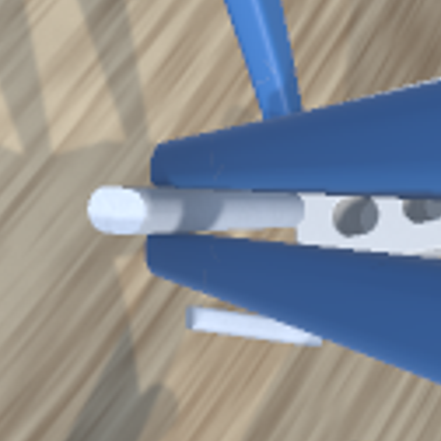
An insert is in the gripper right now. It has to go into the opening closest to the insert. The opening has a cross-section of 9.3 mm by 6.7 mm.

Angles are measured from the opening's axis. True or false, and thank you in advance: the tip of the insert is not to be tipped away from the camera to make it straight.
True

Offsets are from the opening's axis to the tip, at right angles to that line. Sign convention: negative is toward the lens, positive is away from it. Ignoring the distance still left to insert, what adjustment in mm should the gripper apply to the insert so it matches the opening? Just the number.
-4.9

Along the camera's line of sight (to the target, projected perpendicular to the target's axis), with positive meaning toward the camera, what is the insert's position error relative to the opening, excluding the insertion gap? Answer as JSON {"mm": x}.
{"mm": -4.9}

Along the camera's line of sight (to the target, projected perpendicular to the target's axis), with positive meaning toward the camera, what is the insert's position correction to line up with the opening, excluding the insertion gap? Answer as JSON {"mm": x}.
{"mm": 4.9}

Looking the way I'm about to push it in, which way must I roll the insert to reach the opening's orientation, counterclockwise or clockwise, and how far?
Counterclockwise, 16°.

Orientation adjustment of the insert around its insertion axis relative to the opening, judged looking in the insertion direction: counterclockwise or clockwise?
counterclockwise

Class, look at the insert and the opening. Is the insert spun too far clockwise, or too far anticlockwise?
clockwise
